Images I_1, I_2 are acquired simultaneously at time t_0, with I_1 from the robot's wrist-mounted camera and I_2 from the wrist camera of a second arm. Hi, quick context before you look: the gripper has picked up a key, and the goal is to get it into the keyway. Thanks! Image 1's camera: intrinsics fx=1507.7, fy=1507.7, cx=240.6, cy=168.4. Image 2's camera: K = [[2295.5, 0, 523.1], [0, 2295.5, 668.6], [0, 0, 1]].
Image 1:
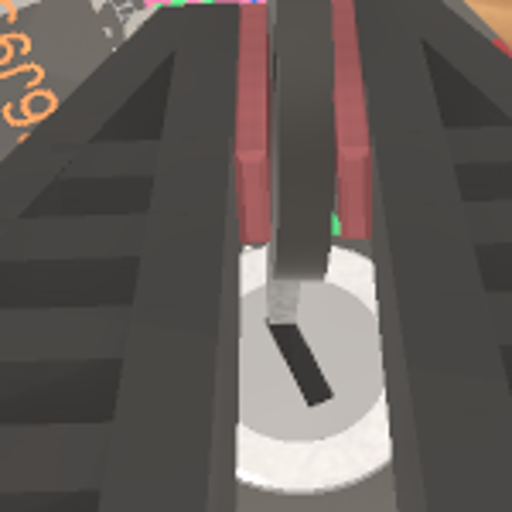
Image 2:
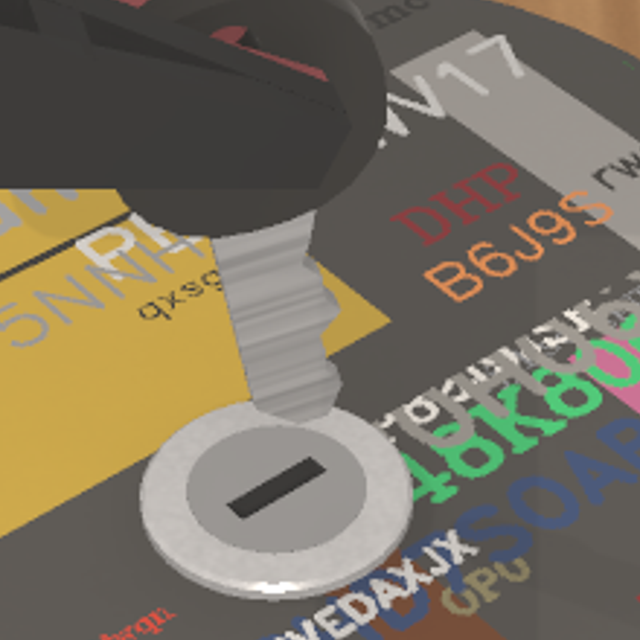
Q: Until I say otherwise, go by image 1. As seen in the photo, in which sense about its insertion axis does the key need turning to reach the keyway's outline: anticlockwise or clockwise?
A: anticlockwise

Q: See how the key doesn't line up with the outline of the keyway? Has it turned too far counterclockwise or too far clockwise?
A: clockwise

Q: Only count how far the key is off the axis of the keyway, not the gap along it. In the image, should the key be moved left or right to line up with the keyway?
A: Right

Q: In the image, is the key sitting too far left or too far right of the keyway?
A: Left

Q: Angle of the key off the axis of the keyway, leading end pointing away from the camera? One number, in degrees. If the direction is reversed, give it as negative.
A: 8.8

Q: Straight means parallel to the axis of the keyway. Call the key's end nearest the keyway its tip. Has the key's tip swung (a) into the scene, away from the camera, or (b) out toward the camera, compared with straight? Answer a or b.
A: a

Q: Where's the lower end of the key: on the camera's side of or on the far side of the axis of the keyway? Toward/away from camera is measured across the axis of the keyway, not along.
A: Far side

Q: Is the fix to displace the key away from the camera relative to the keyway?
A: No

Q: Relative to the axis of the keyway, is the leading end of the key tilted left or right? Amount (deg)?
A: Left, 3.3°
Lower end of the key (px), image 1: (279, 284)
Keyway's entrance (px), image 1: (298, 357)
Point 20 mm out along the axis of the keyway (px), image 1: (291, 231)
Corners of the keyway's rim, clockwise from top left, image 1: (263, 319), (288, 308), (335, 397), (309, 408)
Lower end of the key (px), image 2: (310, 410)
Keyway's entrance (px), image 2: (276, 488)
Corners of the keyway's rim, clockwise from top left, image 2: (225, 505), (309, 456), (327, 471), (242, 520)
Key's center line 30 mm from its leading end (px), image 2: (242, 117)
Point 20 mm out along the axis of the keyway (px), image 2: (267, 292)
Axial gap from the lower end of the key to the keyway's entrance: 6.3 mm
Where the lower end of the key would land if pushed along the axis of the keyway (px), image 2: (312, 469)
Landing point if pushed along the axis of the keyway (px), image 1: (281, 321)

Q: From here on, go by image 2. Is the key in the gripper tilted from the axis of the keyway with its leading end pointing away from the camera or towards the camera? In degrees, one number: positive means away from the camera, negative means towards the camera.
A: 5.6

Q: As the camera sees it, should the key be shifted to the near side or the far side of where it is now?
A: the near side

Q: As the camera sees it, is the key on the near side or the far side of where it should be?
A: the far side
